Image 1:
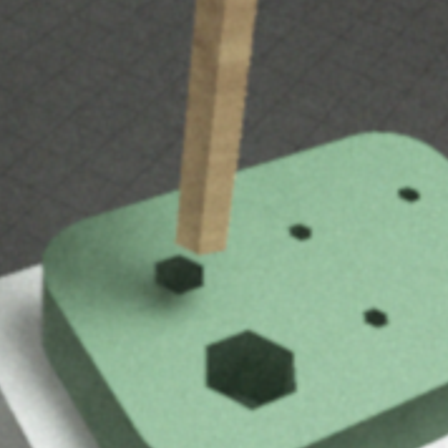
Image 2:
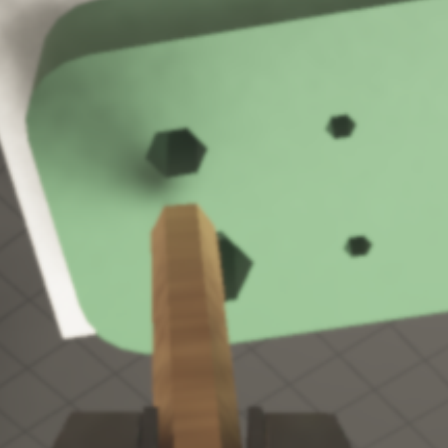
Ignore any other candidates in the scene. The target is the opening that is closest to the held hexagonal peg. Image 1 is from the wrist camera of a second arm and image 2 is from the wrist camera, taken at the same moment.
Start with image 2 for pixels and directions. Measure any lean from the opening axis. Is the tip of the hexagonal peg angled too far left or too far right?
Too far left
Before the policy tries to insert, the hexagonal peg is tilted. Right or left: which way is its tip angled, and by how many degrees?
Left, 2 degrees
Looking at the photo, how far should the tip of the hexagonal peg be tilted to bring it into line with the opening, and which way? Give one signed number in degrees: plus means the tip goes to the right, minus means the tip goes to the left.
2°
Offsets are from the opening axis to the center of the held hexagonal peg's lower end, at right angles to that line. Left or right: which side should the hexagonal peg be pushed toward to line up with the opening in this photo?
left
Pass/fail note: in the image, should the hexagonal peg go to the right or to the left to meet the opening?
To the left
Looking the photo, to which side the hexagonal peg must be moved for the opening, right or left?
Left
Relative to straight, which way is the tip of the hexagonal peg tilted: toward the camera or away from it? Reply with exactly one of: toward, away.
away
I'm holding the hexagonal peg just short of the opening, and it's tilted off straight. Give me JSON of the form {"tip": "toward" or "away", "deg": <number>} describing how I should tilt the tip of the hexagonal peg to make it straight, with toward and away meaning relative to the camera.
{"tip": "toward", "deg": 9}
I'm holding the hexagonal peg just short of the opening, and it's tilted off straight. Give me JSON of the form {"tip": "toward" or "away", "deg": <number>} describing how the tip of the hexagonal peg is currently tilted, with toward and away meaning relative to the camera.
{"tip": "away", "deg": 9}
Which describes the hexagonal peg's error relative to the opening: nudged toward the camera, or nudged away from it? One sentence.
It's nudged away from the camera.
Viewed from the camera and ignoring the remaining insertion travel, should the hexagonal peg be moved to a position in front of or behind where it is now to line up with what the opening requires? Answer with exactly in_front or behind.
in_front
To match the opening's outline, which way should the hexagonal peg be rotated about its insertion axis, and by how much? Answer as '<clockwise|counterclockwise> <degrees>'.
counterclockwise 7
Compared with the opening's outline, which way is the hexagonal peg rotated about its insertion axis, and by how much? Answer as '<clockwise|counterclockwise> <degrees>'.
clockwise 7
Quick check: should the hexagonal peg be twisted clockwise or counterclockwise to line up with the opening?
counterclockwise
